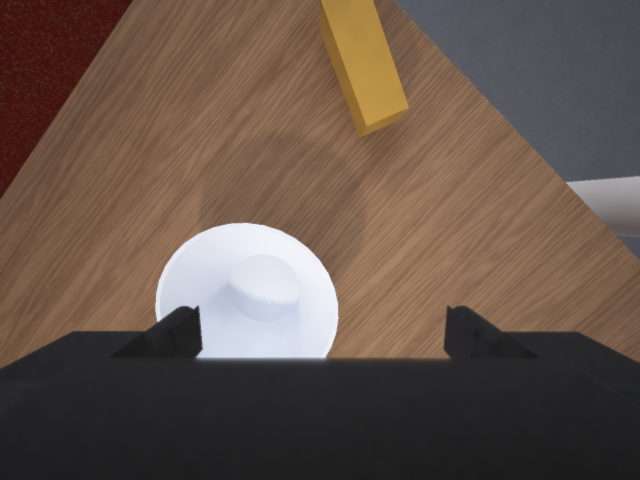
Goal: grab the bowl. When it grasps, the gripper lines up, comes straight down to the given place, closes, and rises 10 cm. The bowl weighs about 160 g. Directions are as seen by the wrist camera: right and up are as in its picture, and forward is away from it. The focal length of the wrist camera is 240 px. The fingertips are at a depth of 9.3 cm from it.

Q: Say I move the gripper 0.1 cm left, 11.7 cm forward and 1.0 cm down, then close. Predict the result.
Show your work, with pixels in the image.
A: Open fingertips: (266, 290) and (374, 290)
Their height above the table: 4.4 cm
Way in: clear.
The fingers overlap it by 1.9 cm from their tips.
Width at the pads: 1.6 cm
Once gripped, the pads press on it about 20° from head-on.
Weight: about 160 g
Center of mass: (258, 297), 6.7 cm horizontally from the middle of where it's gripped
That's more twist than the pads can resist.
Answer: It swings in the fingers, since they grip too far from its center of mass.

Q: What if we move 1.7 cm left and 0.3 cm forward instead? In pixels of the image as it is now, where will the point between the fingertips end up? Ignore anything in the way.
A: (280, 325)

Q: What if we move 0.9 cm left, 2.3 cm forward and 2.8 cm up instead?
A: (304, 251)
